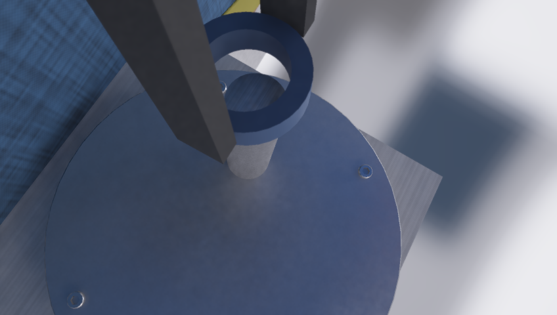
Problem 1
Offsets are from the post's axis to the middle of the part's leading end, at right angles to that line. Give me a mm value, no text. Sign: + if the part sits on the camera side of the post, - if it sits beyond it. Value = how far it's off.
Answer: -2.2
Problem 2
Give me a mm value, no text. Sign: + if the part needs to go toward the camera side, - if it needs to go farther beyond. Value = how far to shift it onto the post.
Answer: 2.2
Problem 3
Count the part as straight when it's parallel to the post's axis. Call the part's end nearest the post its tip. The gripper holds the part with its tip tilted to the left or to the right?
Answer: The tip is tilted to the right.
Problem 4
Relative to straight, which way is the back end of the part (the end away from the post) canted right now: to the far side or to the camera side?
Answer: Far side
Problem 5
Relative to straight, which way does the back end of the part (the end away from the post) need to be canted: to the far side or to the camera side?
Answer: Camera side
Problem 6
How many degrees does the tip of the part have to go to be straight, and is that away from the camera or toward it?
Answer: 3°, away from the camera
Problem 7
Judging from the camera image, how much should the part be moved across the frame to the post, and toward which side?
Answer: 2.4 mm toward the right
